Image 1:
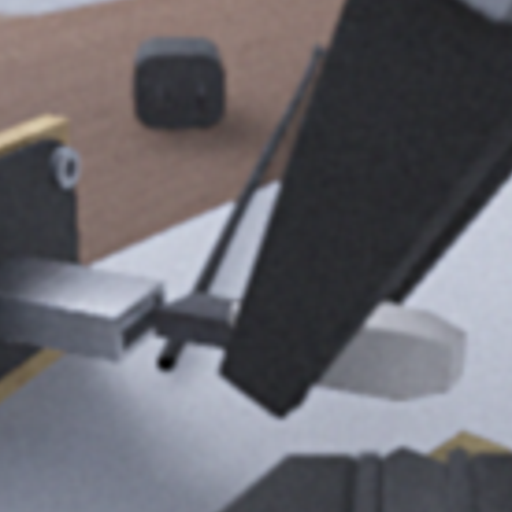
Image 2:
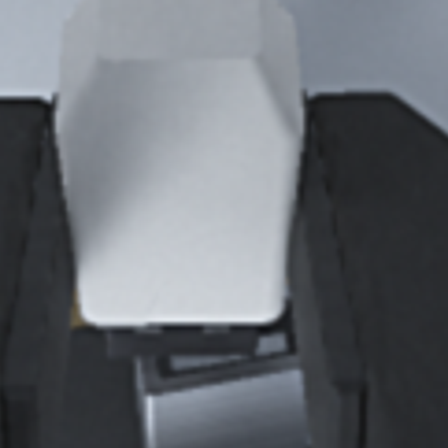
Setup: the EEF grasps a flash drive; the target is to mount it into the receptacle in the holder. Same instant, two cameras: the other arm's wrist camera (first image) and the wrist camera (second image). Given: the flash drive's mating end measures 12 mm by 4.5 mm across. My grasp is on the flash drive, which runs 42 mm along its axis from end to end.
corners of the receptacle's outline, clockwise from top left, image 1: (120, 321), (161, 289), (163, 320), (122, 353)
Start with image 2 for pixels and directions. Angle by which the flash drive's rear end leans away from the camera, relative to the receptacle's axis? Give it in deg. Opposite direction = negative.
0
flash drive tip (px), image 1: (173, 313)
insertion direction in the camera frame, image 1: [-0.96, -0.14, 0.23]
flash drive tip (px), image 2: (182, 330)
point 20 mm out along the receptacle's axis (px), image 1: (271, 343)
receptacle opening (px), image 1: (142, 320)
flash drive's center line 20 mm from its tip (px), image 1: (302, 336)
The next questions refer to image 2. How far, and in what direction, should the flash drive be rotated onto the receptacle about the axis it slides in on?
10 degrees counterclockwise
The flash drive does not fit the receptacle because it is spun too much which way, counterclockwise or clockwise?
clockwise
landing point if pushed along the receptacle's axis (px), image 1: (154, 310)
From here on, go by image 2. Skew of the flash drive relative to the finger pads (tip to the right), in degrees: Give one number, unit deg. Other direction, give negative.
0
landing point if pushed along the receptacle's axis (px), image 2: (182, 346)
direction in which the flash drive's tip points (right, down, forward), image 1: [-0.96, -0.14, 0.23]
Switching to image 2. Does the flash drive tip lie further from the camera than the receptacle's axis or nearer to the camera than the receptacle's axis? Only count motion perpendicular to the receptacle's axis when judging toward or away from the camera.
nearer
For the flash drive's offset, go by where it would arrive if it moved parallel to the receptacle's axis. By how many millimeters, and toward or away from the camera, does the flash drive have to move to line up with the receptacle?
0.9 mm away from the camera.
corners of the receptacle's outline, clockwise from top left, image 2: (148, 322), (291, 296), (306, 352), (158, 380)
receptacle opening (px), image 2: (226, 337)
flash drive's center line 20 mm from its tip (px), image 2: (180, 207)
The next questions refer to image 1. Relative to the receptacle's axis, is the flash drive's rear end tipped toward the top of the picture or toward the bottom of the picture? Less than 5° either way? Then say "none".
none
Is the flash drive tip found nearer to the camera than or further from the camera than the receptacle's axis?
further
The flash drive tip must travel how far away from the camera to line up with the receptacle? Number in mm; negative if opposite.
-3.3
